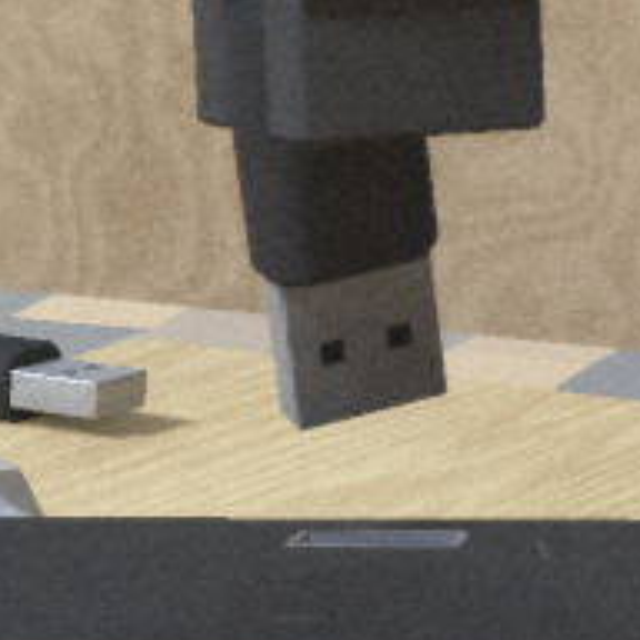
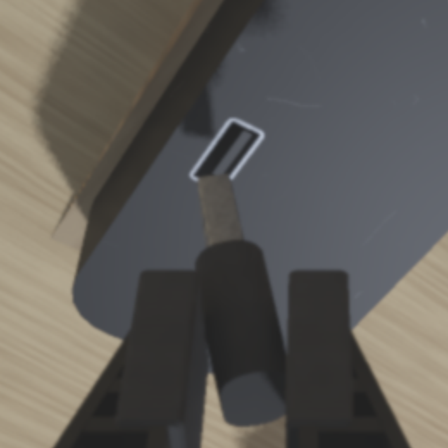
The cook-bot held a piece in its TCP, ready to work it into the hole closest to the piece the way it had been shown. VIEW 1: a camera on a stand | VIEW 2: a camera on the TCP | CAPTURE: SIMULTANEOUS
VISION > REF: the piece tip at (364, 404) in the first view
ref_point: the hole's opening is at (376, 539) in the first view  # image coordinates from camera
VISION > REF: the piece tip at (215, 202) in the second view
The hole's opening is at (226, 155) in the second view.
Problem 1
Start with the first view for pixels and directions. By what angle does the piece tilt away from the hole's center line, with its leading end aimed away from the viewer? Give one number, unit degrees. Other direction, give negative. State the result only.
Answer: +15
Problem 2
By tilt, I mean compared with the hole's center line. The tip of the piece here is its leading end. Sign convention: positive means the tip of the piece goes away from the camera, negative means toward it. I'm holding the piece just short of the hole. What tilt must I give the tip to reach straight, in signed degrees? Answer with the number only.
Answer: -15
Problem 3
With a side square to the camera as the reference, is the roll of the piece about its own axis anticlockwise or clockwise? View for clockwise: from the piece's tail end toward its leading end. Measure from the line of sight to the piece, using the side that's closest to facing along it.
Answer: Anticlockwise
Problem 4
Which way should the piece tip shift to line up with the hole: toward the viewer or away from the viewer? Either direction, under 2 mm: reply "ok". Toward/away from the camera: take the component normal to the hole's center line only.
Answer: ok
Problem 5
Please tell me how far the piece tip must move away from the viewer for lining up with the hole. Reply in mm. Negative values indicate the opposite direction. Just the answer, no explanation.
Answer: -1
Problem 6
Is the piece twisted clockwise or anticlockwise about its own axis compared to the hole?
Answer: Anticlockwise
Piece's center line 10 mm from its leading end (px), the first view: (348, 281)
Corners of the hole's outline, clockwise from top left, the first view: (287, 545), (303, 532), (464, 533), (451, 546)
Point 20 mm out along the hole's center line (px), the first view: (364, 275)
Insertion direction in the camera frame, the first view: [0.05, 1.00, 0.08]
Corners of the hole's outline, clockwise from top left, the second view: (232, 119), (262, 134), (220, 189), (191, 175)
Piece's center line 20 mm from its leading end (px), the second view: (239, 319)
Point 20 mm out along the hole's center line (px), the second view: (217, 250)
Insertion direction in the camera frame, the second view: [0.00, -0.67, 0.74]
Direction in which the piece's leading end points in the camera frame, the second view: [-0.21, -0.76, 0.61]
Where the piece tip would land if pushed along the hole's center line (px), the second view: (220, 156)
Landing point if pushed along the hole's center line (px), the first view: (370, 537)
